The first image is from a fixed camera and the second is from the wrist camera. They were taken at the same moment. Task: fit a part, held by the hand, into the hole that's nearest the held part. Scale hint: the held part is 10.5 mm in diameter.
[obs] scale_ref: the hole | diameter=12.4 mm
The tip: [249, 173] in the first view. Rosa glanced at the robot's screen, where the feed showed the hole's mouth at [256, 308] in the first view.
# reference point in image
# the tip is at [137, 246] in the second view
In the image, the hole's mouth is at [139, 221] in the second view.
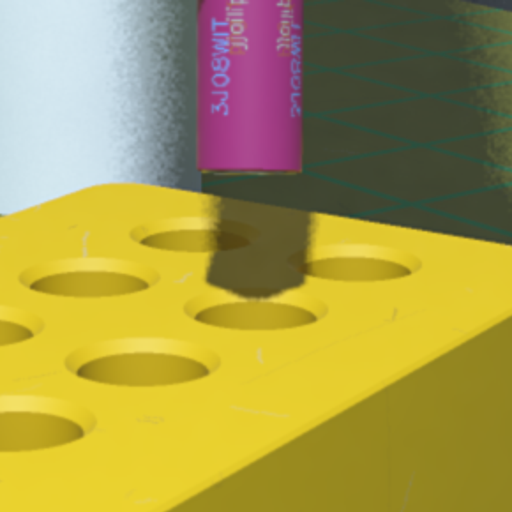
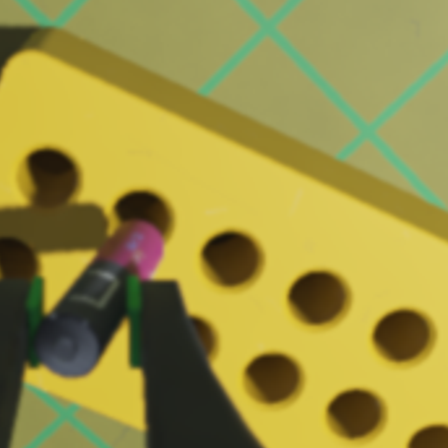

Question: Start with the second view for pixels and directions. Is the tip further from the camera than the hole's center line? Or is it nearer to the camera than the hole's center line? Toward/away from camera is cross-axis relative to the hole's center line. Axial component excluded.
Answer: further

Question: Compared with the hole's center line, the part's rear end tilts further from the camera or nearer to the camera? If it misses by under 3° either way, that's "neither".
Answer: neither

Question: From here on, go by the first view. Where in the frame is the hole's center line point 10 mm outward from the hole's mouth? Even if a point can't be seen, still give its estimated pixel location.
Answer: [256, 212]

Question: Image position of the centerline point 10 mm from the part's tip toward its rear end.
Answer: [249, 72]

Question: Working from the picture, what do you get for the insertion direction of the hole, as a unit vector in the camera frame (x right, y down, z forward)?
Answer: [-0.04, 0.94, 0.34]

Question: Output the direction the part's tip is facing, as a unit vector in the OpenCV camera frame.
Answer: [-0.01, 1.00, 0.09]

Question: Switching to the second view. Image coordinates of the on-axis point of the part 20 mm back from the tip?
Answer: [109, 285]

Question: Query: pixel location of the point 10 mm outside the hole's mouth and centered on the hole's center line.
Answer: [140, 236]

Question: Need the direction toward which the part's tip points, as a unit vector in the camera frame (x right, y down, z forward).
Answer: [0.25, -0.32, 0.91]

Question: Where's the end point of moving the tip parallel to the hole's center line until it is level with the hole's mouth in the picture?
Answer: [136, 224]

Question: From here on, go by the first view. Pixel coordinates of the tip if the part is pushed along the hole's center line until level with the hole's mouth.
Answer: [248, 306]

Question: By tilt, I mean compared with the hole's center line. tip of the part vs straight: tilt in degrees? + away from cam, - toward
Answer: -15°

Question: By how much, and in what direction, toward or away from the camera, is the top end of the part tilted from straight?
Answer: 15° away from the camera

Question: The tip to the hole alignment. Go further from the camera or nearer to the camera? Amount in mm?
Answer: 0.8 mm nearer

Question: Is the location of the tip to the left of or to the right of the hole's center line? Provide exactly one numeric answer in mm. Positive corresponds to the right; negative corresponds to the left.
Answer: -0.7

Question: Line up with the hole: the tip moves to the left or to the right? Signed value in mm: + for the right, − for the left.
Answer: 0.7
